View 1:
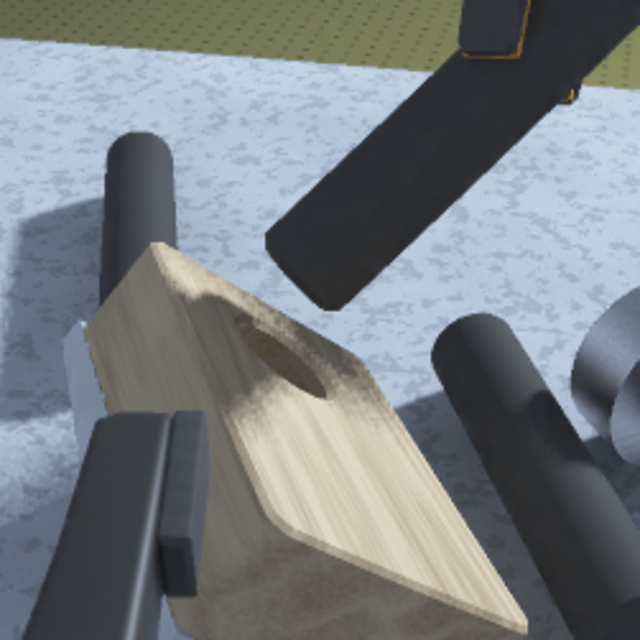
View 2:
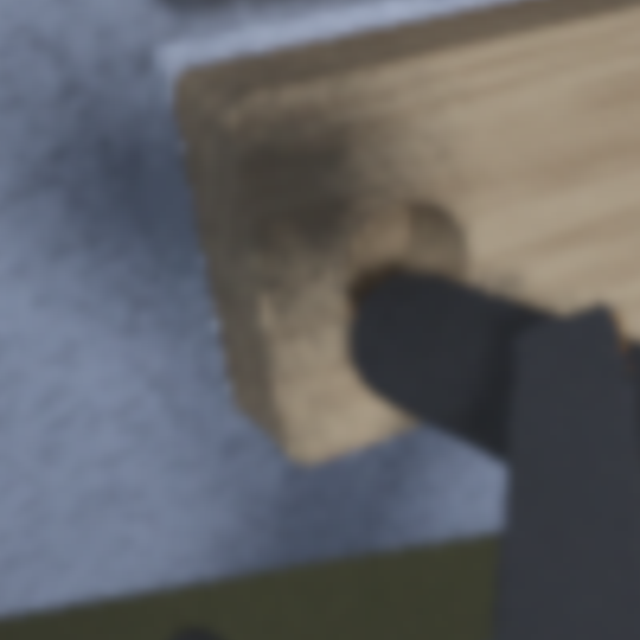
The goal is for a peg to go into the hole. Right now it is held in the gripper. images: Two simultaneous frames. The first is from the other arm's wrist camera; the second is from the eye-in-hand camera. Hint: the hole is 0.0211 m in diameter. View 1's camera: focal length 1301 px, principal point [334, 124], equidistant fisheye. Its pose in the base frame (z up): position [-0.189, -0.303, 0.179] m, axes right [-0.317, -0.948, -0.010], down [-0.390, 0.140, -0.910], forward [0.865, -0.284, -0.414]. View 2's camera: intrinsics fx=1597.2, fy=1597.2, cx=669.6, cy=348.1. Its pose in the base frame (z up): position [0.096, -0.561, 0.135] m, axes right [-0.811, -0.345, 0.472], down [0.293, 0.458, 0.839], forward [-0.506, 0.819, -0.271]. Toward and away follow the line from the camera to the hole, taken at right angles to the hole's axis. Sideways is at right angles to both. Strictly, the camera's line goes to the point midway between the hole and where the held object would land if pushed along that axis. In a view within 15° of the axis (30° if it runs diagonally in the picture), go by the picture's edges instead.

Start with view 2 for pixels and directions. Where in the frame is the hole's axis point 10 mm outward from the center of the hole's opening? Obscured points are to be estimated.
[444, 290]
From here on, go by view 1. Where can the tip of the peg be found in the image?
[295, 278]
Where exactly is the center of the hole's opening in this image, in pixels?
[285, 356]
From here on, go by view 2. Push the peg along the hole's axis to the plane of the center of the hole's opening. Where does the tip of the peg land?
[373, 313]
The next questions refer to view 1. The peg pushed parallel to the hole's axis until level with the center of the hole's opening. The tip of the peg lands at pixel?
[256, 325]
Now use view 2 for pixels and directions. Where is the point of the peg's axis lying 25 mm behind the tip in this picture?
[488, 370]
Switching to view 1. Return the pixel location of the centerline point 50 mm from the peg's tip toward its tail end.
[491, 93]
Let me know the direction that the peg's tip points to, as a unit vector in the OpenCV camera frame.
[-0.72, 0.69, 0.01]
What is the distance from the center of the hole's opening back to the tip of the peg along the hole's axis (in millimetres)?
12 mm
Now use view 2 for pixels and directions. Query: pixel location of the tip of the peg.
[410, 338]
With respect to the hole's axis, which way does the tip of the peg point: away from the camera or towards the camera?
away
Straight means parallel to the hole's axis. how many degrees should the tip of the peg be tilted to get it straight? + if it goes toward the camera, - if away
+8°
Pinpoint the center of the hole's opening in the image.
[412, 270]
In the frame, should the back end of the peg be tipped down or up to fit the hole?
down
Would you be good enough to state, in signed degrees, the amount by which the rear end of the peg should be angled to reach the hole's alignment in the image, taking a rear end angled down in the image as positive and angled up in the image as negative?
+6°
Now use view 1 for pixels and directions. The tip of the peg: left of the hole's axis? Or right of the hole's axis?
left
